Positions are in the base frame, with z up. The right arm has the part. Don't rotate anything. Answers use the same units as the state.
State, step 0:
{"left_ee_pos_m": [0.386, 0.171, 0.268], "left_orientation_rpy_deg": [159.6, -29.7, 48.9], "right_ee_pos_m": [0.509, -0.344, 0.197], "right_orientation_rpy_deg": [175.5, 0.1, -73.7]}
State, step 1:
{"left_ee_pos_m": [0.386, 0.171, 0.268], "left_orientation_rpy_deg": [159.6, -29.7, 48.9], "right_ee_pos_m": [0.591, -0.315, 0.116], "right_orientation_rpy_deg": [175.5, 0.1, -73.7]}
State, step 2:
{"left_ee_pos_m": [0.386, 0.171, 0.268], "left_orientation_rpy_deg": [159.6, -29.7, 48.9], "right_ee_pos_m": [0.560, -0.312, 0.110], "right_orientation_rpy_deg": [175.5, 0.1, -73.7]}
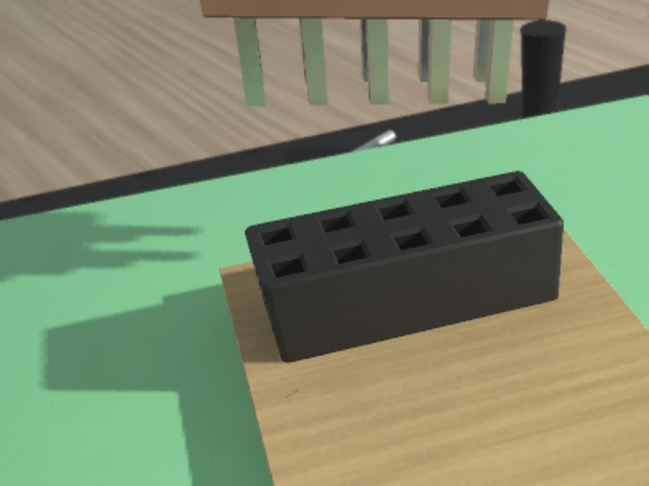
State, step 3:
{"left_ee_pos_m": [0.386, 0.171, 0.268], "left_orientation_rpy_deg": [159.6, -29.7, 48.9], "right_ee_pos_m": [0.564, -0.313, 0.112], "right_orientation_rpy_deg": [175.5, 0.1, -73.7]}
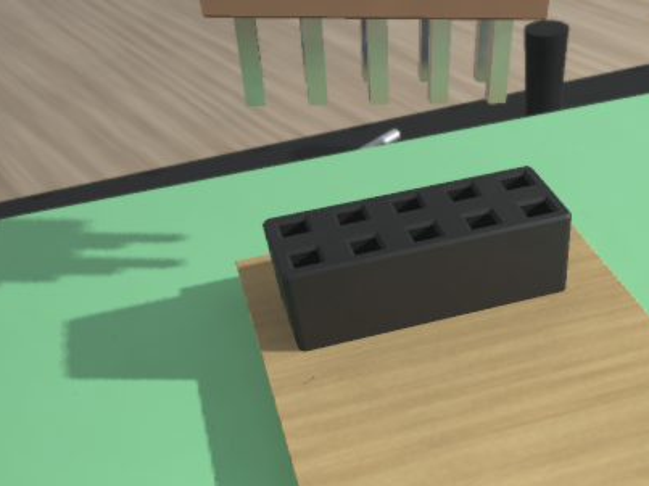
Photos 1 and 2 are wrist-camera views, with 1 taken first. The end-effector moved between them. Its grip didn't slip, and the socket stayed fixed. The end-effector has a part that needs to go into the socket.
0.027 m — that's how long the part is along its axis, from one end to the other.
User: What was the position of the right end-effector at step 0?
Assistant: [0.509, -0.344, 0.197]
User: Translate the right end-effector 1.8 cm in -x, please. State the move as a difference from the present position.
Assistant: [-0.018, 0.000, 0.000]
